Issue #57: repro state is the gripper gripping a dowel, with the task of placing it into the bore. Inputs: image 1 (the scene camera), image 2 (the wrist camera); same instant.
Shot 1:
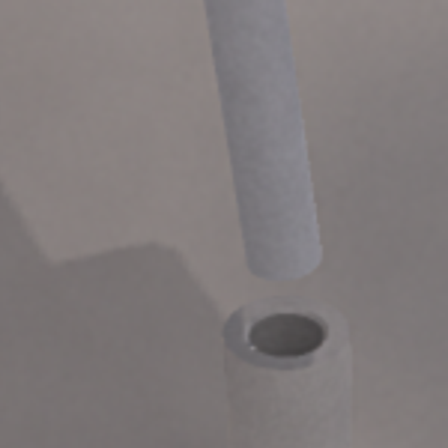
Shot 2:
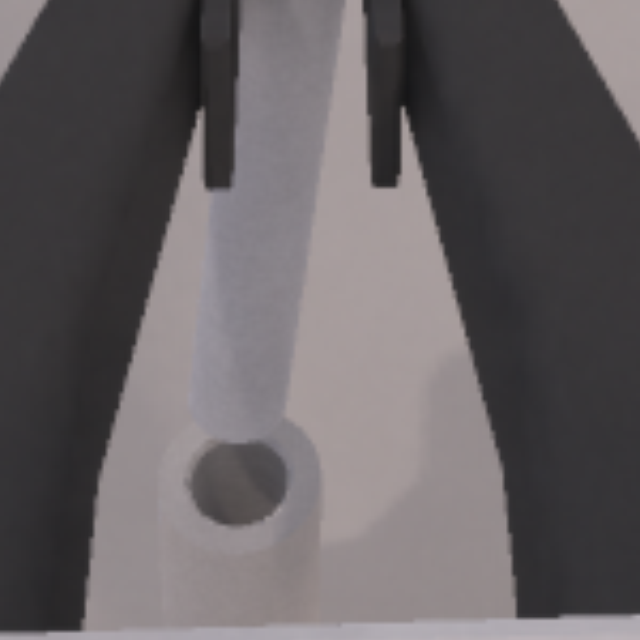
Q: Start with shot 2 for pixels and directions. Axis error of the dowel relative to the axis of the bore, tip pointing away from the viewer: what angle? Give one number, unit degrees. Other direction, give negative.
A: 0.8
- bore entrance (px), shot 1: x=286, y=331
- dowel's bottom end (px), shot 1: x=284, y=258
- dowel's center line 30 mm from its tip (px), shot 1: x=251, y=45
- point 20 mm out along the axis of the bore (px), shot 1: x=281, y=193
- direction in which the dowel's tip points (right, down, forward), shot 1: [0.16, 0.86, 0.48]
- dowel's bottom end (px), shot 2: x=237, y=400
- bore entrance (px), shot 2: x=239, y=477
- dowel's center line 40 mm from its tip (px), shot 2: x=280, y=69
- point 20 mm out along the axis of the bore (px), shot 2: x=236, y=327
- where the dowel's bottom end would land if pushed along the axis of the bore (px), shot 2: x=238, y=478
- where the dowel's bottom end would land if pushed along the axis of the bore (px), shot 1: x=286, y=331
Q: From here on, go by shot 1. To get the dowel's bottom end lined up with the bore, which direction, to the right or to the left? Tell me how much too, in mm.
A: 0.0 mm
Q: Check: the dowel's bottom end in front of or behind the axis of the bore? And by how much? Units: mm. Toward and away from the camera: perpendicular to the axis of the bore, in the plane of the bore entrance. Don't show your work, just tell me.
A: behind, 0.1 mm
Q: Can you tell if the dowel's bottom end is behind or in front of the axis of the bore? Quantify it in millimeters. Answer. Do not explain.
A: behind, 0.1 mm
